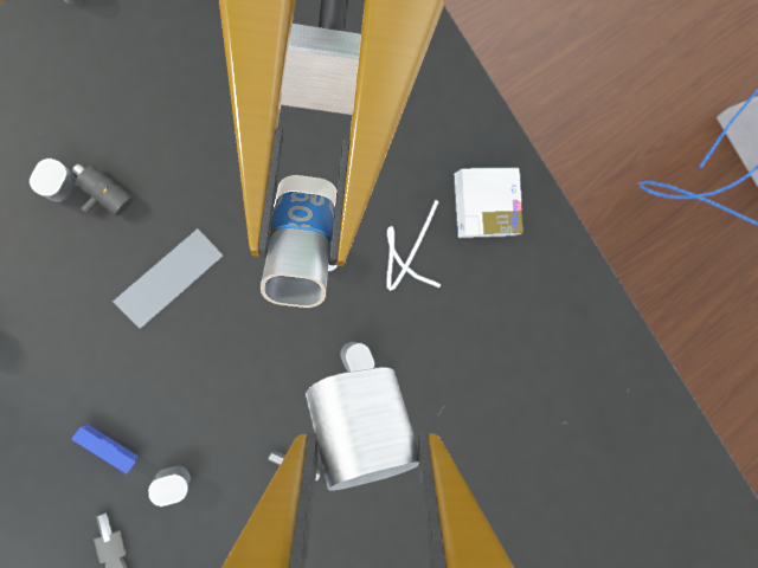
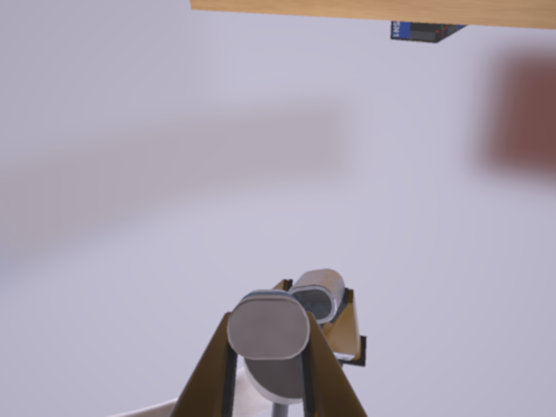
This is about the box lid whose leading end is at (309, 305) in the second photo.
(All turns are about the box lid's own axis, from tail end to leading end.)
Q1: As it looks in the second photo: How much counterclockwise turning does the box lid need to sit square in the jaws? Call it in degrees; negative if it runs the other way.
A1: -22.7
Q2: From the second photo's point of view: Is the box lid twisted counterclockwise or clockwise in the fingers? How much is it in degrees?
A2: Counterclockwise, 22.7°
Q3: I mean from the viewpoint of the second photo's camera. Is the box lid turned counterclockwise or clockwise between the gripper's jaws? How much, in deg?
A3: Counterclockwise, 22.7°
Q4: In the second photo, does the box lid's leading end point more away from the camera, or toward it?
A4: Toward
